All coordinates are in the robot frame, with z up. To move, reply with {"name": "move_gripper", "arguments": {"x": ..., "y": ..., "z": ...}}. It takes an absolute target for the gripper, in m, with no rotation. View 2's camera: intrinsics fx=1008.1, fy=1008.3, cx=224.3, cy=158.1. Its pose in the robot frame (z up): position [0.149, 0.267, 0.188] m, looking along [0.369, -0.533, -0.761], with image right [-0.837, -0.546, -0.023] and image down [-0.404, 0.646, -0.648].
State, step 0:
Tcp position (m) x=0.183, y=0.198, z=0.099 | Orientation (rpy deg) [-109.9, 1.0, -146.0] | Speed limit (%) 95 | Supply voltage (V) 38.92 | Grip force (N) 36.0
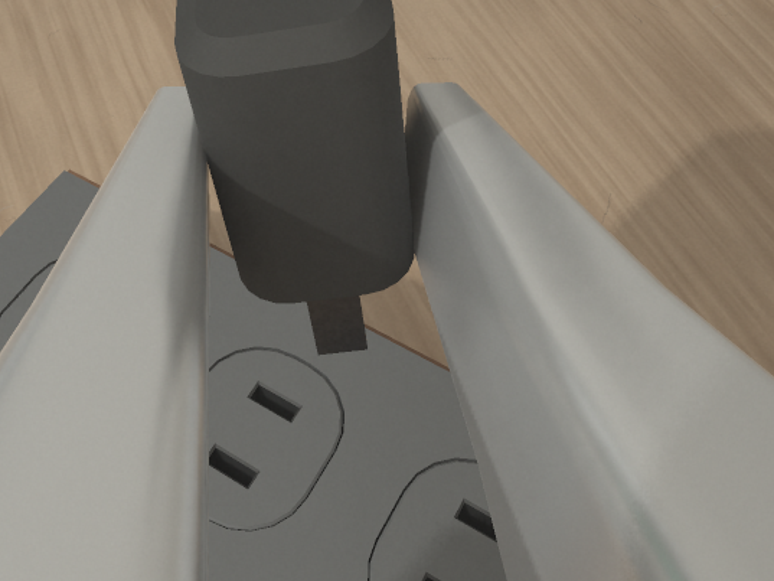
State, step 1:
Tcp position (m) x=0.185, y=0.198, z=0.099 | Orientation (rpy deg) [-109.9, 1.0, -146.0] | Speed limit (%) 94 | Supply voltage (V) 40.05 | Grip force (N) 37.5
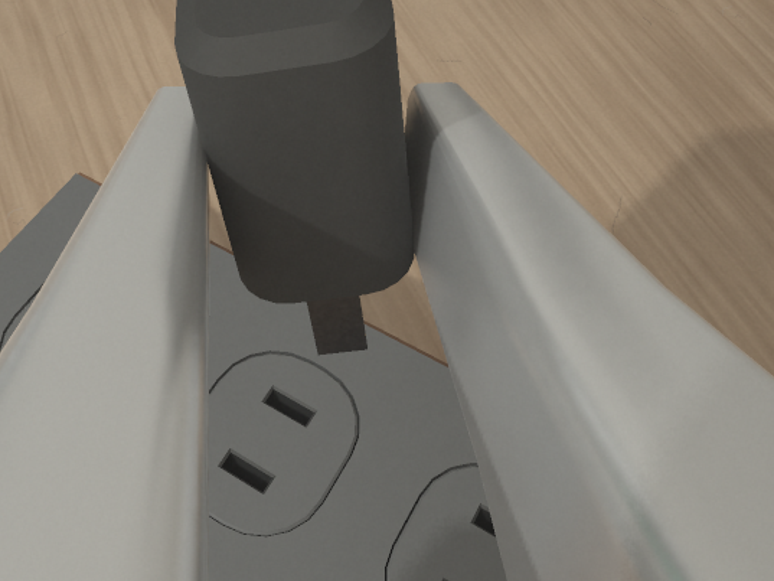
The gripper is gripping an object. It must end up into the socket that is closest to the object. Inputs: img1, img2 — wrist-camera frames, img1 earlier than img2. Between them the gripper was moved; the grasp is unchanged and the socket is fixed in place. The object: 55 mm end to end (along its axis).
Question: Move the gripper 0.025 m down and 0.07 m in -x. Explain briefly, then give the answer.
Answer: Now at x=0.185, y=0.198, z=0.099
Move by x=-0.070, y=0.000, z=-0.025
x: 0.185 - 0.070 = 0.115
y: 0.198 + 0.000 = 0.198
z: 0.099 - 0.025 = 0.074
Answer: {"name": "move_gripper", "arguments": {"x": 0.115, "y": 0.198, "z": 0.074}}
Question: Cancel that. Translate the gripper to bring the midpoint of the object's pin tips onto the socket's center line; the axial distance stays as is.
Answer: {"name": "move_gripper", "arguments": {"x": 0.191, "y": 0.205, "z": 0.099}}
